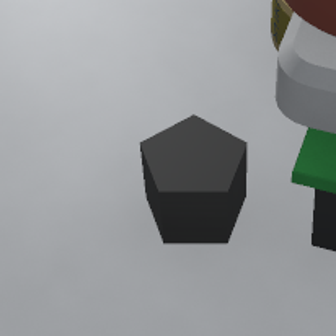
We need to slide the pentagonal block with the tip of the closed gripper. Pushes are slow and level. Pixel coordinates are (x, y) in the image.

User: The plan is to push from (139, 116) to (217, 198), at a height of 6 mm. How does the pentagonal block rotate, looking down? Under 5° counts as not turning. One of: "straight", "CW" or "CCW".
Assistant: CW
